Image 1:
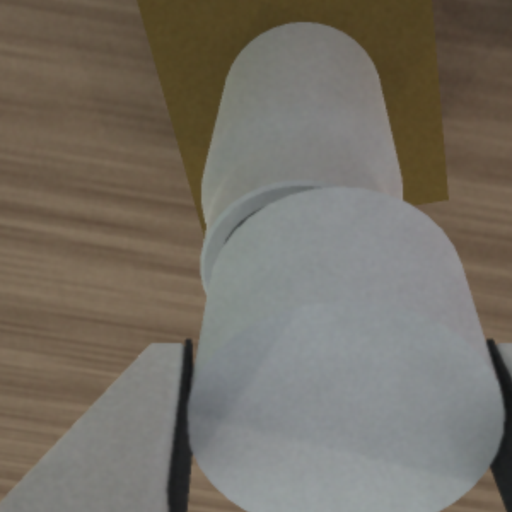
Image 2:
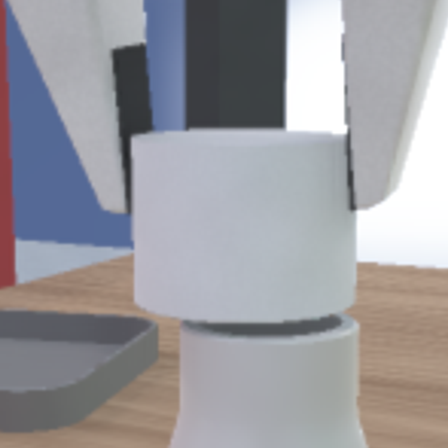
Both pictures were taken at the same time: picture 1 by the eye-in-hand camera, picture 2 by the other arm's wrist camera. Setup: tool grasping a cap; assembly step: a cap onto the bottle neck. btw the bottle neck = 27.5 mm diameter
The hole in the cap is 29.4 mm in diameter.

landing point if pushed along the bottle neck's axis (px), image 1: [334, 292]
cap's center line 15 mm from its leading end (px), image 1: [339, 371]
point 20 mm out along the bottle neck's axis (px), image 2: [269, 190]
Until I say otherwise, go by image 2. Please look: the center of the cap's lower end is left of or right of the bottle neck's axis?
left
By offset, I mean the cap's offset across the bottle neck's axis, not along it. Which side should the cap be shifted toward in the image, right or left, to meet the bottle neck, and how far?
Right, 3.8 mm
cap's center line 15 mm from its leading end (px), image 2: [244, 204]
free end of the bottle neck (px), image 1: [300, 274]
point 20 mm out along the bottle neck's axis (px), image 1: [299, 366]
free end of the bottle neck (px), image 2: [268, 320]
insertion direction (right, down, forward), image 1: [0.06, -0.58, 0.82]
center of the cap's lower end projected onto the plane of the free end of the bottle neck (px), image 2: [244, 315]
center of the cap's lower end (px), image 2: [244, 300]
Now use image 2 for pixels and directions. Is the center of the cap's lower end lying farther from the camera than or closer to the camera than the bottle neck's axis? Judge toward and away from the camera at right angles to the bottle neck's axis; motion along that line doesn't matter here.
farther
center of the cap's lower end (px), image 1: [335, 301]
